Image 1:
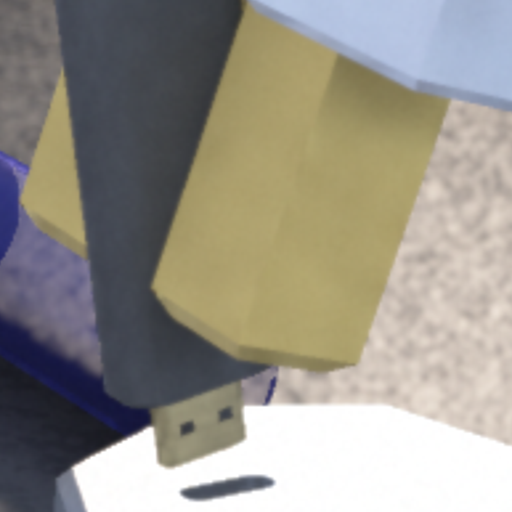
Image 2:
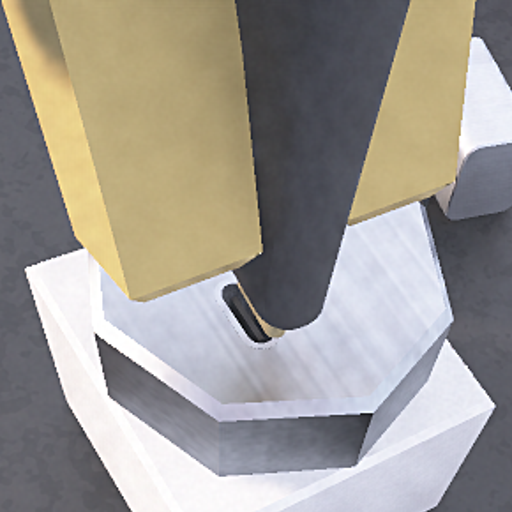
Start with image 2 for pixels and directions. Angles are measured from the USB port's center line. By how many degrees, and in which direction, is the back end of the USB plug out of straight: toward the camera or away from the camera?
9°, toward the camera
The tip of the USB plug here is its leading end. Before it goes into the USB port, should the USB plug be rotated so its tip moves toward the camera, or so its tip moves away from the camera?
It should be rotated so its tip moves toward the camera.
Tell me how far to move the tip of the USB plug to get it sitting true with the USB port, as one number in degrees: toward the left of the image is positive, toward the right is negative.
-2°
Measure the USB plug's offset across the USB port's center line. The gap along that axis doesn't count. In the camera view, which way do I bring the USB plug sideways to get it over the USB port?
To the left
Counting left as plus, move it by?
2 mm
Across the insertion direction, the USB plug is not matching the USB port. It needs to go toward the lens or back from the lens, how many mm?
Back from the lens, 2 mm.
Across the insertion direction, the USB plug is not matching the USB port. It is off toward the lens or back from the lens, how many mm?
Toward the lens, 2 mm.
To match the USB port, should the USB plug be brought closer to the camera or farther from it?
Farther
